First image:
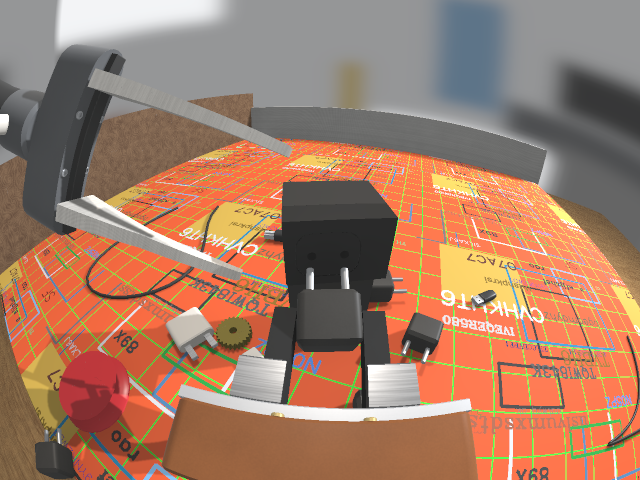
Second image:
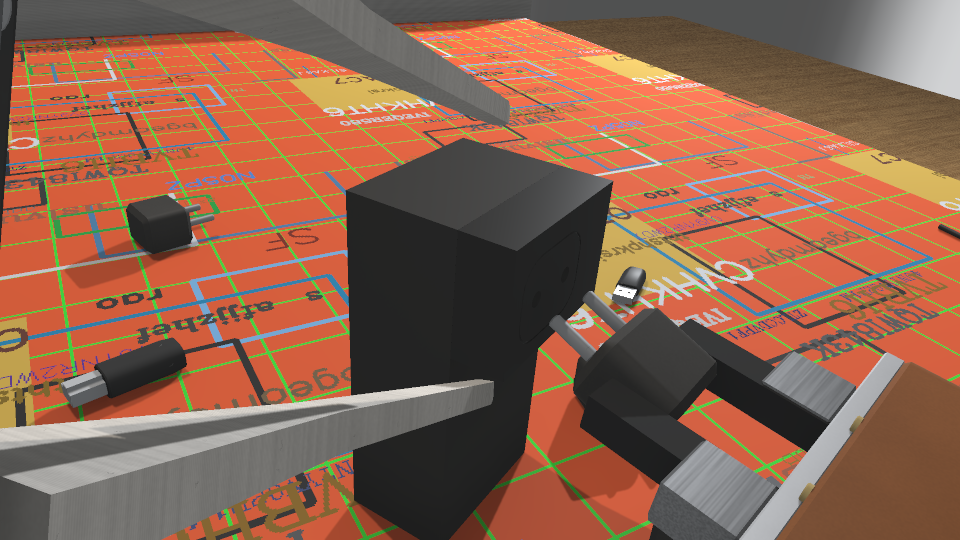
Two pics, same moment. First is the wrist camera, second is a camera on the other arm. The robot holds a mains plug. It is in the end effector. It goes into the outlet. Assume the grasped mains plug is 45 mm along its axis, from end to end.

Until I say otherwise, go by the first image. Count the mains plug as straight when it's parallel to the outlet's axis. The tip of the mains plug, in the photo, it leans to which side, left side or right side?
right
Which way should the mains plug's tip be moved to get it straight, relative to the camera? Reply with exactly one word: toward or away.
away
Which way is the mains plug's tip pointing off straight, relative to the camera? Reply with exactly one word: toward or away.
toward
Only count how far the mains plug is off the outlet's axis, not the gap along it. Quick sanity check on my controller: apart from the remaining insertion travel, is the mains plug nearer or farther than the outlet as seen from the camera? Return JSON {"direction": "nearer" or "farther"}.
{"direction": "farther"}
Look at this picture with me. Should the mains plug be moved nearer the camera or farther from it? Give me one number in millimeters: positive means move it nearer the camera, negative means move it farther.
+2.9 mm
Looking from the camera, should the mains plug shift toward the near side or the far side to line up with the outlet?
Near side
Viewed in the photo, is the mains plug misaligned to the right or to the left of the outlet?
Left
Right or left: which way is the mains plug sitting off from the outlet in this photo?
left
